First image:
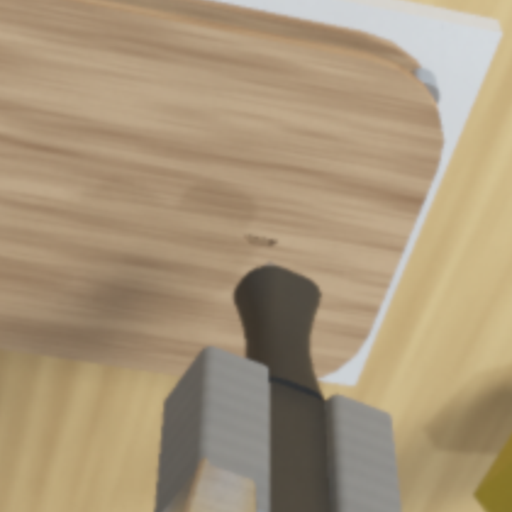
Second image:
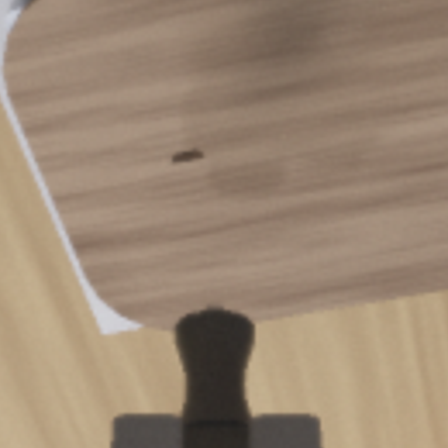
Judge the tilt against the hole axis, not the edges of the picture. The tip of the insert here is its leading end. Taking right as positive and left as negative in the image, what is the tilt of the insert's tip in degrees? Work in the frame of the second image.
-2°
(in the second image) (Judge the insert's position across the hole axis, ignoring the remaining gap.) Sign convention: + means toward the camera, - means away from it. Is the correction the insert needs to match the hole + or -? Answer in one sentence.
The correction is +.
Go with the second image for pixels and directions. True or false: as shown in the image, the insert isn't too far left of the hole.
True
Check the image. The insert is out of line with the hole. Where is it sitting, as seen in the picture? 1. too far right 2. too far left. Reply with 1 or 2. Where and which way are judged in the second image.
1
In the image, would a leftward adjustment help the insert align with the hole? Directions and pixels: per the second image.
Yes
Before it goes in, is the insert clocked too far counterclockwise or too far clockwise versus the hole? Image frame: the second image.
clockwise
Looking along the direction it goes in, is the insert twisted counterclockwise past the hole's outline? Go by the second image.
No.
